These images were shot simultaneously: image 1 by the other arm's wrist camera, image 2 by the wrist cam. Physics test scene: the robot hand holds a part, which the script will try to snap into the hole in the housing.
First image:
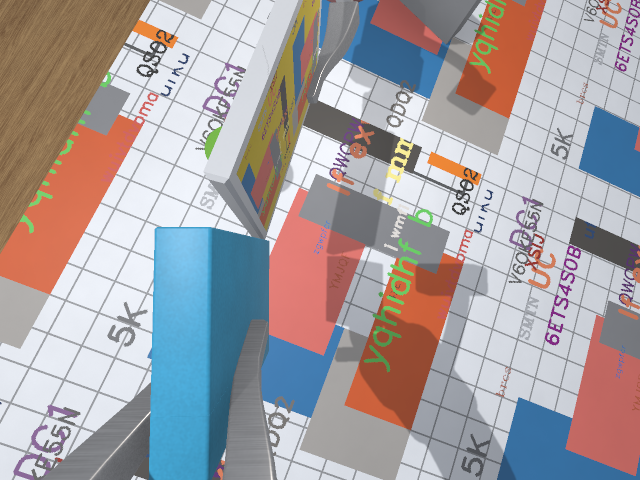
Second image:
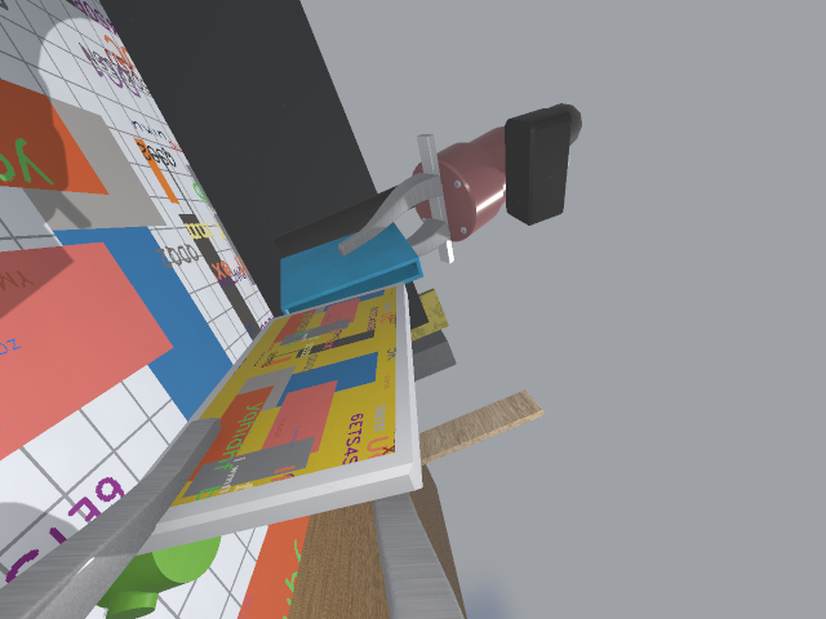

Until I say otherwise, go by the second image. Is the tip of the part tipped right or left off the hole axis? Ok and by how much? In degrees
13° right

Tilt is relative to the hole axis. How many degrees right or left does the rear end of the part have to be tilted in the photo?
13° right.

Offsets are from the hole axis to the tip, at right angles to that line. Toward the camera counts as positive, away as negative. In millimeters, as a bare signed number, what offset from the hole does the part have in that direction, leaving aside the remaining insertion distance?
-0.8

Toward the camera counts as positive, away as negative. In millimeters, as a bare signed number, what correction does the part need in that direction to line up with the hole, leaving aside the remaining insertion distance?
0.8

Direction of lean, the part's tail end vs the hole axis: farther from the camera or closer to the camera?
Closer

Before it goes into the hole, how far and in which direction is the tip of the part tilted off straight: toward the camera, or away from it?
14° away from the camera

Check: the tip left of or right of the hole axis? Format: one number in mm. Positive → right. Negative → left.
-10.3

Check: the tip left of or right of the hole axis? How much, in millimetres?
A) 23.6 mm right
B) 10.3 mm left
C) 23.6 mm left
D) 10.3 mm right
B

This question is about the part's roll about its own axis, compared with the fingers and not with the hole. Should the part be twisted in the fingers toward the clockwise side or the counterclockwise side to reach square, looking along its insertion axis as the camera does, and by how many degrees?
the clockwise side, 15 degrees

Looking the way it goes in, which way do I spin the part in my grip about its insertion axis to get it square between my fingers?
Clockwise
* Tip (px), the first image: (243, 219)
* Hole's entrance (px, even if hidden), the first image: (234, 236)
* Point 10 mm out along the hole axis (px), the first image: (234, 210)
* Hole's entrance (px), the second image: (355, 291)
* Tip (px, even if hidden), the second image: (339, 306)
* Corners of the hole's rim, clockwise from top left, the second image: (286, 310), (416, 262), (419, 275), (294, 321)
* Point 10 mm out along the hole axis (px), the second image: (358, 301)
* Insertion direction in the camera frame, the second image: [-0.30, -0.56, 0.77]
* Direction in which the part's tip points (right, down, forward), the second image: [-0.04, -0.40, 0.91]
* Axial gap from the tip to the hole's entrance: 7.7 mm
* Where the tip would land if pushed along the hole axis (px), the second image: (337, 298)
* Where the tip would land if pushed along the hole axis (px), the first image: (242, 237)
